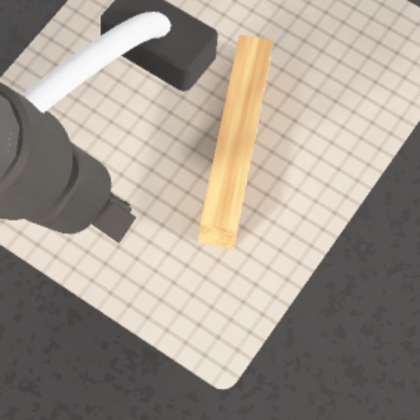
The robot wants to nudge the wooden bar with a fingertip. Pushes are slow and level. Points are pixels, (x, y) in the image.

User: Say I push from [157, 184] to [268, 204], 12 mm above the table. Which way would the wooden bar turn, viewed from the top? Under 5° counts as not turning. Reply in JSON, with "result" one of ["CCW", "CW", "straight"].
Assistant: {"result": "CCW"}
